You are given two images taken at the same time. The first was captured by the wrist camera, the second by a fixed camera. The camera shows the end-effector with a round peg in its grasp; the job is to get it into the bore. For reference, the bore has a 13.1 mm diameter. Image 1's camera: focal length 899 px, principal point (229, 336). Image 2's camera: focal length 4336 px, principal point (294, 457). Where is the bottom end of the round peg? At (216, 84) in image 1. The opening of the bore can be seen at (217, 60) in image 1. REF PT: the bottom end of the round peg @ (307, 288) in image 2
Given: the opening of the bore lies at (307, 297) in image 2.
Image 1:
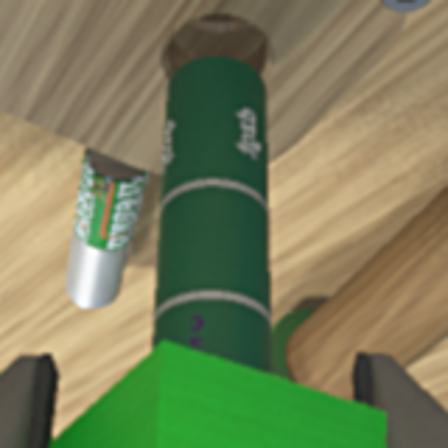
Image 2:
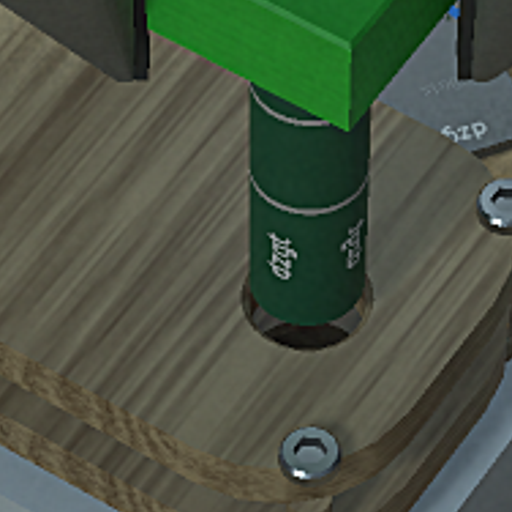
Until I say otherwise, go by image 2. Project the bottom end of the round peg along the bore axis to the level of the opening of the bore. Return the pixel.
(306, 305)

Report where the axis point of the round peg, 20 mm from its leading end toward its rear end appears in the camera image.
(308, 175)

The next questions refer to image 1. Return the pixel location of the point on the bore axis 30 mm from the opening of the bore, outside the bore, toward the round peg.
(214, 246)

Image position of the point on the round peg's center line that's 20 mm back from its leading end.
(214, 205)

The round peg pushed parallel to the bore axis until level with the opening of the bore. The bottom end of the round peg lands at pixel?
(217, 67)

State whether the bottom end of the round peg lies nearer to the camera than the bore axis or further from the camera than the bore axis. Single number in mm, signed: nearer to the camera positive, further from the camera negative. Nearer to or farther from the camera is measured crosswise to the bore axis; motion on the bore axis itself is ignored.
-1

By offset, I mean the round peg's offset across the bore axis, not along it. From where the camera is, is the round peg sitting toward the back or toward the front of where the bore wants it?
back

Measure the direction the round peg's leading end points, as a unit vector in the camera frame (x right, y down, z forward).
[0.01, -0.85, 0.52]

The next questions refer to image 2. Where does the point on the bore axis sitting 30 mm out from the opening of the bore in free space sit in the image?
(310, 127)
